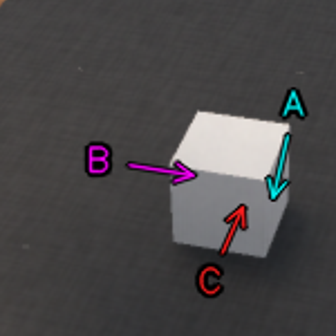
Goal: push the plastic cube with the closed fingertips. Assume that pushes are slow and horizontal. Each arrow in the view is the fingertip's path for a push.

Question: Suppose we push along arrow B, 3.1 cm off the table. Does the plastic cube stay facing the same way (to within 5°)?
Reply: No
